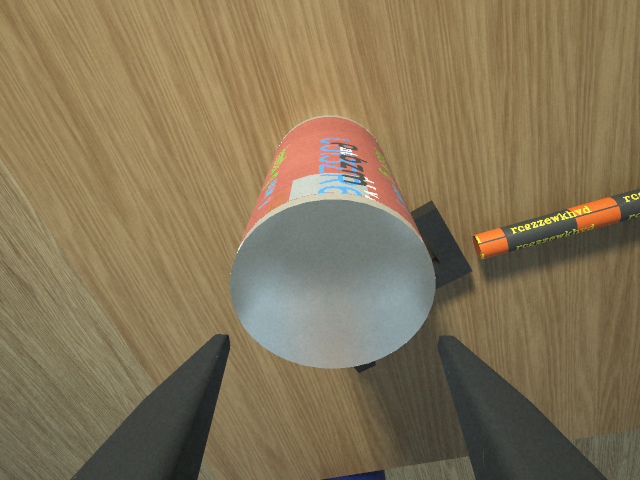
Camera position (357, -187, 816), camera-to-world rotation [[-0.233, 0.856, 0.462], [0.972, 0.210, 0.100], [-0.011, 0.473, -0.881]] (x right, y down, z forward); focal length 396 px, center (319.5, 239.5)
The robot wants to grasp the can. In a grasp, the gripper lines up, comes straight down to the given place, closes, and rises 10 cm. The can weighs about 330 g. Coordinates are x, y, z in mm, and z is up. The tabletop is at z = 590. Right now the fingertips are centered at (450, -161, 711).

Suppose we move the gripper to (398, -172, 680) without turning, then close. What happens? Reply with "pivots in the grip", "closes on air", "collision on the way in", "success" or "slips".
slips
